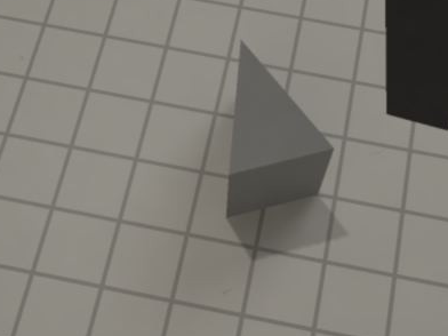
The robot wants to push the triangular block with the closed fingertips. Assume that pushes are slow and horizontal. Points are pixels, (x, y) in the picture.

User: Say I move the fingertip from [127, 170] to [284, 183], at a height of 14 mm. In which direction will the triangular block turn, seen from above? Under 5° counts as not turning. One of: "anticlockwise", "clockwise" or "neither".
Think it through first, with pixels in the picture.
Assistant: In the picture, it goes mostly right.
The center of mass is at [263, 145]. Projected to the push's height, it's at [262, 154].
The push's line passes below the center of mass.
Pushing right, below the center of mass, turns it counterclockwise.
Answer: anticlockwise
